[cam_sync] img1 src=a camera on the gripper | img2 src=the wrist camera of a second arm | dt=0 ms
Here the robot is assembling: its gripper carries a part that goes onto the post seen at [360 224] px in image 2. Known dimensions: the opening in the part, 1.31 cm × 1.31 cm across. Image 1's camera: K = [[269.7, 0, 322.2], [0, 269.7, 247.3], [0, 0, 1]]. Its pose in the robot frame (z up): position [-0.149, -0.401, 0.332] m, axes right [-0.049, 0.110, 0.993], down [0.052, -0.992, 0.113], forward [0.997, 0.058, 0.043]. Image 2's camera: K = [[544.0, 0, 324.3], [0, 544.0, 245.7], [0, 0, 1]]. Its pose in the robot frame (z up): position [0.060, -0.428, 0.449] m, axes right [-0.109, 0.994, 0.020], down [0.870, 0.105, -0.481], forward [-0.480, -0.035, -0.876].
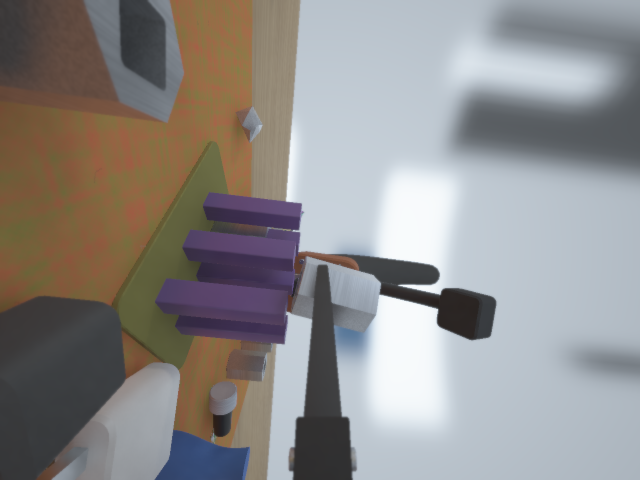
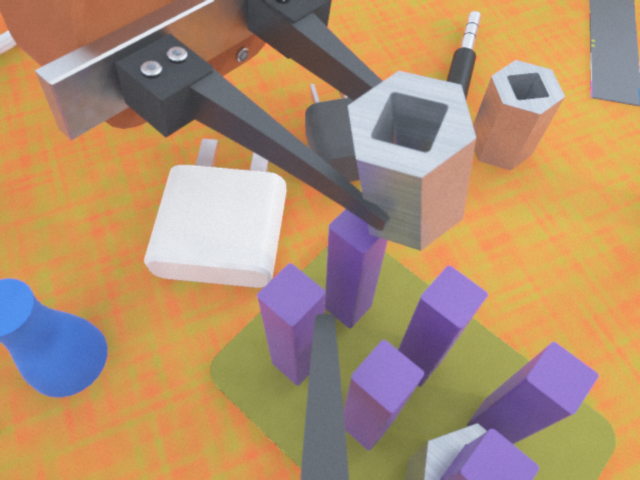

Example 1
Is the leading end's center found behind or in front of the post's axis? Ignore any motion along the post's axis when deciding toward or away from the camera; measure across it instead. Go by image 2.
Behind
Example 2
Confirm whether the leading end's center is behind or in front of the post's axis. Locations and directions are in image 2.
Behind
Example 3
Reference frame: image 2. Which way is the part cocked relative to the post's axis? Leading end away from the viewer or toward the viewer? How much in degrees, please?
Away, 5°
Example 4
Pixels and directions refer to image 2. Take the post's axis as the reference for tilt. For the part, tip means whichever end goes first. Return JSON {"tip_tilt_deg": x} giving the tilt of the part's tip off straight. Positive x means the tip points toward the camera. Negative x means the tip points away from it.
{"tip_tilt_deg": -5}
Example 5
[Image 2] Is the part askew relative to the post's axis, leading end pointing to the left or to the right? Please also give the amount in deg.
Right, 9°
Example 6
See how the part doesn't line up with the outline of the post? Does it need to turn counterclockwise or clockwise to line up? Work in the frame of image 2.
clockwise
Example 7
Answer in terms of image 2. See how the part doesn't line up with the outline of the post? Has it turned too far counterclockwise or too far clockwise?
counterclockwise
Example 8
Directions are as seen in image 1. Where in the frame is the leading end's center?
(298, 283)
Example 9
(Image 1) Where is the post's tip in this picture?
(286, 308)
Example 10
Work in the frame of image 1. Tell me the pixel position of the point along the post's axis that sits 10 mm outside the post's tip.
(306, 310)
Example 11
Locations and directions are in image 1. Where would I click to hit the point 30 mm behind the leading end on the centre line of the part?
(358, 300)
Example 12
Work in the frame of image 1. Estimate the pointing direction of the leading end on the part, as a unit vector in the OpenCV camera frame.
[-0.96, -0.28, -0.11]
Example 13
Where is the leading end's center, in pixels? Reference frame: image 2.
(411, 204)
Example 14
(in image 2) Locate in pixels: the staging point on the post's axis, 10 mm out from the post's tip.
(363, 204)
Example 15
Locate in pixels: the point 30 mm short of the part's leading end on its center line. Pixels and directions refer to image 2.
(409, 135)
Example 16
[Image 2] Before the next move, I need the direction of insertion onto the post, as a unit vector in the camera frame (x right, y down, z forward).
[-0.02, 0.48, 0.88]
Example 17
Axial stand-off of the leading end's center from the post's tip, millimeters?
5 mm
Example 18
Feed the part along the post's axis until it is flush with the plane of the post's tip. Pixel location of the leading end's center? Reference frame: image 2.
(408, 213)
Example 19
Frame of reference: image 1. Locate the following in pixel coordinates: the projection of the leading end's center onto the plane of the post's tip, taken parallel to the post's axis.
(288, 282)
